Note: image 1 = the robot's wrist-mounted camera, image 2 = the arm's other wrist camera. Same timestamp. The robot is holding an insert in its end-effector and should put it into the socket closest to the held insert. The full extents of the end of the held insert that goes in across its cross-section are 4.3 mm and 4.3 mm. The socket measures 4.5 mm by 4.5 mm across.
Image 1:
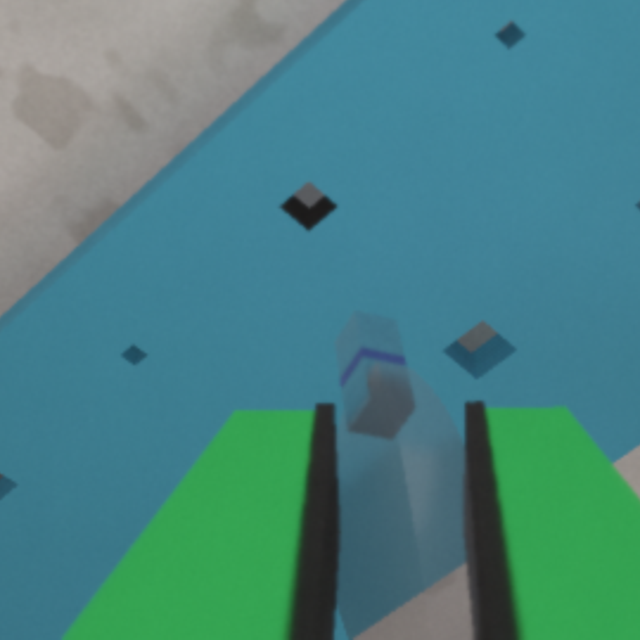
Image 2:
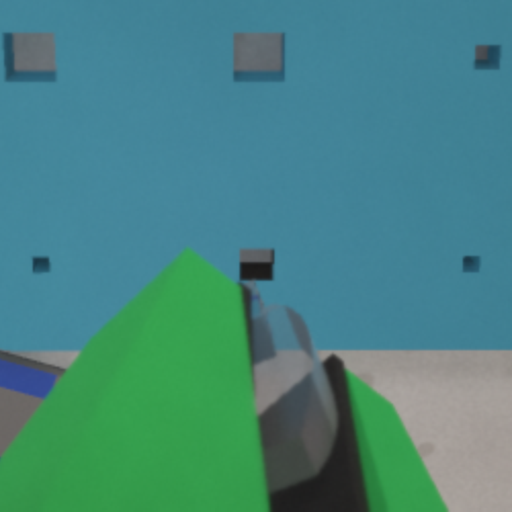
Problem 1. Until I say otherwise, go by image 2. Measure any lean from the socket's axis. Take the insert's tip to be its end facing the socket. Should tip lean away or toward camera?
toward
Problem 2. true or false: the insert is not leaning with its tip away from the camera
false
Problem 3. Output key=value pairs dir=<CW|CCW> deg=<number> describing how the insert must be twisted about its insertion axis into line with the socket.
dir=CW deg=20.8
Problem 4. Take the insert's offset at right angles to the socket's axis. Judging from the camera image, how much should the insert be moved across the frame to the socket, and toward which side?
2 mm toward the right
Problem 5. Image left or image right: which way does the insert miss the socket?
Image left
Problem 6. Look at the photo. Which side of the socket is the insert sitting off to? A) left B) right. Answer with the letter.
A
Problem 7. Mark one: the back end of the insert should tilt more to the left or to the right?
left
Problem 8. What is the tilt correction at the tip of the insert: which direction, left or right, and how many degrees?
Right, 2.2°
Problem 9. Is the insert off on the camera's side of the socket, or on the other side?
the camera's side
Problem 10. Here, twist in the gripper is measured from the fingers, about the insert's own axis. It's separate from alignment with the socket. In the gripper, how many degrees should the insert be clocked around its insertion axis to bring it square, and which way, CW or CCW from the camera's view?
28.1° CCW
